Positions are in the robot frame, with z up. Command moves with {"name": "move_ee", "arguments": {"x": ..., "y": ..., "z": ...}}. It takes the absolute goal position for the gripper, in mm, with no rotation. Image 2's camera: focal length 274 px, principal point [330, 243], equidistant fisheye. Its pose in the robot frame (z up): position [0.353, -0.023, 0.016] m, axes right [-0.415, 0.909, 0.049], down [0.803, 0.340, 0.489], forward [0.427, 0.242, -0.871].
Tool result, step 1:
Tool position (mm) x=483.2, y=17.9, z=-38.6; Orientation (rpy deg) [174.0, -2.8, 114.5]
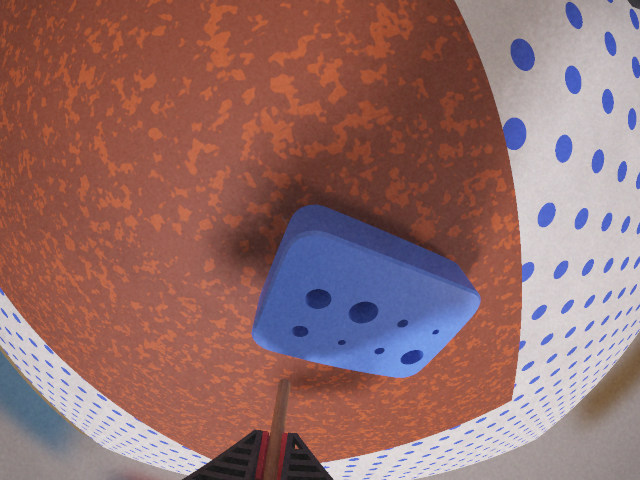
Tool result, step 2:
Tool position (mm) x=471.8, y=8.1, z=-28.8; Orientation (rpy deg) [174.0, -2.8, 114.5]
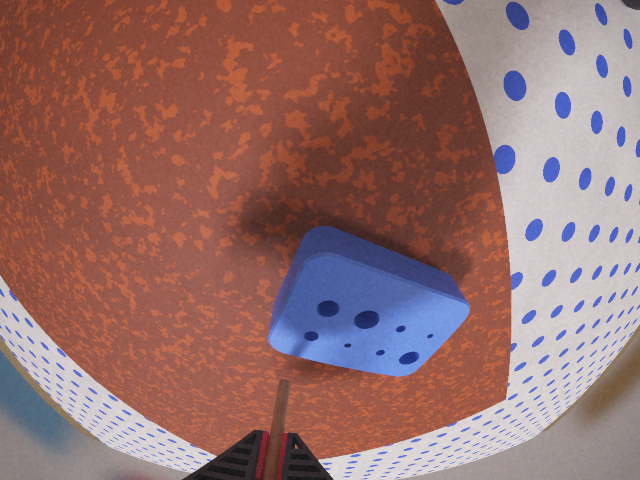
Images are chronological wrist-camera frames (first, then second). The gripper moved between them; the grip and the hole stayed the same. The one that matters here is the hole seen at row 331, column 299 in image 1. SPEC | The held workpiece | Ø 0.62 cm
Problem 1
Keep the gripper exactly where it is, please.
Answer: {"name": "move_ee", "arguments": {"x": 471.8, "y": 8.1, "z": -28.8}}
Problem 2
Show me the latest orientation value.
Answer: [174.0, -2.8, 114.5]
